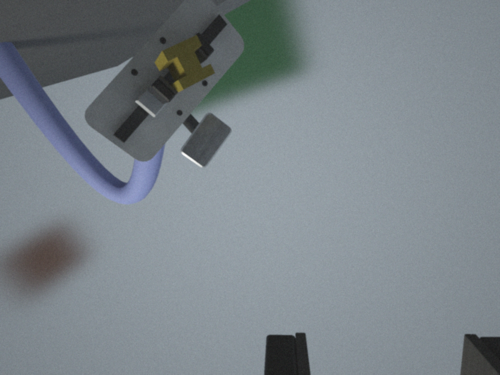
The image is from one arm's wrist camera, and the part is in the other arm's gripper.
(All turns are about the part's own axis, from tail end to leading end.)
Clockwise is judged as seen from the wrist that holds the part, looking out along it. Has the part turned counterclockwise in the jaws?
yes
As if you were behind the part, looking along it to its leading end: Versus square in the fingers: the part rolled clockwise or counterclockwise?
counterclockwise
